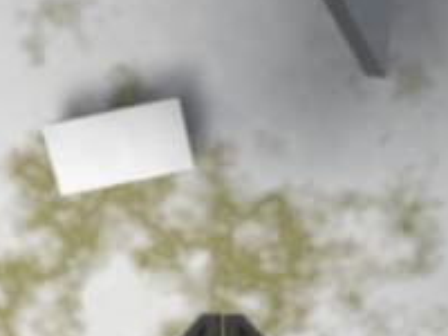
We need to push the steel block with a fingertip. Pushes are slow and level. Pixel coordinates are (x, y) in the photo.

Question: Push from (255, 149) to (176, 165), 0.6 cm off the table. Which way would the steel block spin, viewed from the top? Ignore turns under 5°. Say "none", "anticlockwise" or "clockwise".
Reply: clockwise
